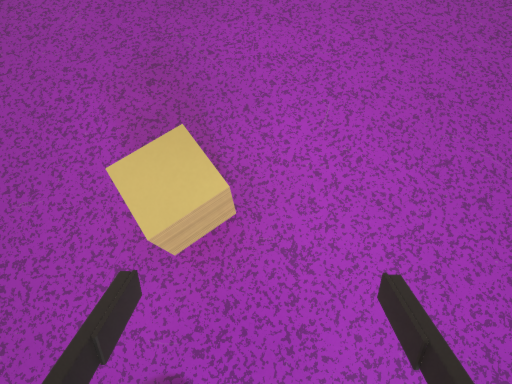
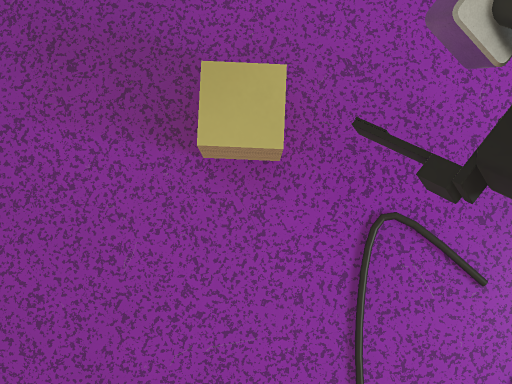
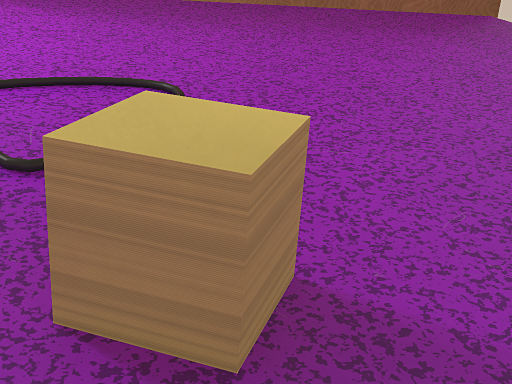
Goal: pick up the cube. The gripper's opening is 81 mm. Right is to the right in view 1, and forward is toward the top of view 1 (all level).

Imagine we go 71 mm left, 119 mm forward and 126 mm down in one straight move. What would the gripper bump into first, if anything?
The cube
